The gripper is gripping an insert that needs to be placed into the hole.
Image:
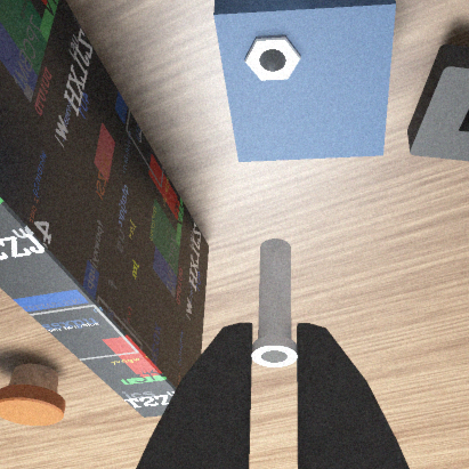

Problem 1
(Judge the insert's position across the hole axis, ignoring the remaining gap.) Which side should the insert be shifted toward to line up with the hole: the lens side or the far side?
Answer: the far side
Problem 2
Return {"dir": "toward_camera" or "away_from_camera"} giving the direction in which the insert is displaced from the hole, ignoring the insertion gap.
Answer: {"dir": "toward_camera"}
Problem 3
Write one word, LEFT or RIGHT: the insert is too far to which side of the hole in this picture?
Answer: RIGHT
